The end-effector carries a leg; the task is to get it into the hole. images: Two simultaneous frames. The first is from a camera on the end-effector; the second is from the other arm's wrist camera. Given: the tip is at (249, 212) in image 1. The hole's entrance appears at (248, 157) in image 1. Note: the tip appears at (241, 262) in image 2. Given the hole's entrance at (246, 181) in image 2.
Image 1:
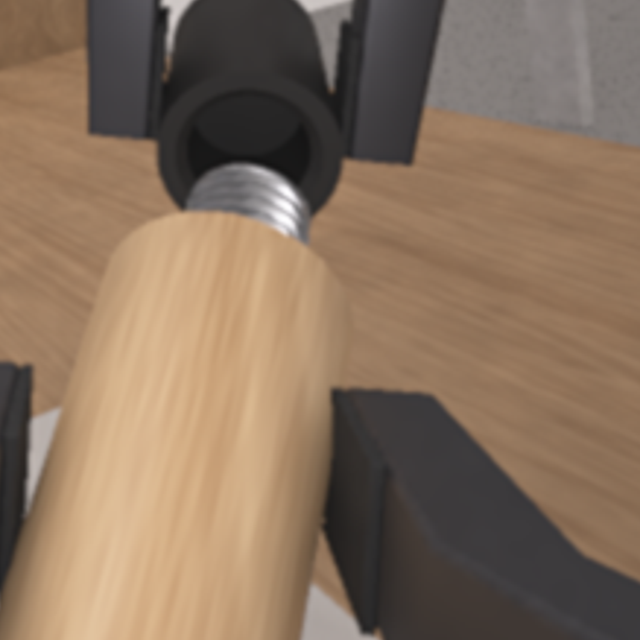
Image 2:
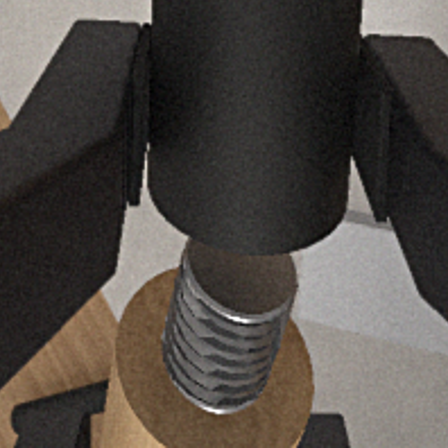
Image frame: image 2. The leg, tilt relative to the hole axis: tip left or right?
Right
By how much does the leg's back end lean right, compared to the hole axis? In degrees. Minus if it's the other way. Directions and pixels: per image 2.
-9
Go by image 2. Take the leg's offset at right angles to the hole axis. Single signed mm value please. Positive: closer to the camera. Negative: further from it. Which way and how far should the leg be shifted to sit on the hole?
2
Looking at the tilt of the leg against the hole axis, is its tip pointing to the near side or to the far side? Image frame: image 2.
Near side
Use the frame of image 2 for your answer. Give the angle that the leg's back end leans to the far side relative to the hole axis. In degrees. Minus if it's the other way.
10
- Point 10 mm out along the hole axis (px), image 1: (249, 190)
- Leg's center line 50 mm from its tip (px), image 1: (164, 551)
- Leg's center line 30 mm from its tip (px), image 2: (199, 409)
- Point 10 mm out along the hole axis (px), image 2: (242, 250)
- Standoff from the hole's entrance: 13 mm
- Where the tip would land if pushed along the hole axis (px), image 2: (245, 173)
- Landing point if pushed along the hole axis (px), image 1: (247, 167)
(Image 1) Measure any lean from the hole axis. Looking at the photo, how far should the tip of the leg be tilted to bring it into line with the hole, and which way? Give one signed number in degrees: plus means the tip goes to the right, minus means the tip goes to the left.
-10°
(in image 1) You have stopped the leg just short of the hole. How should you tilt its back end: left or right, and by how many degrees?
Right, 10°
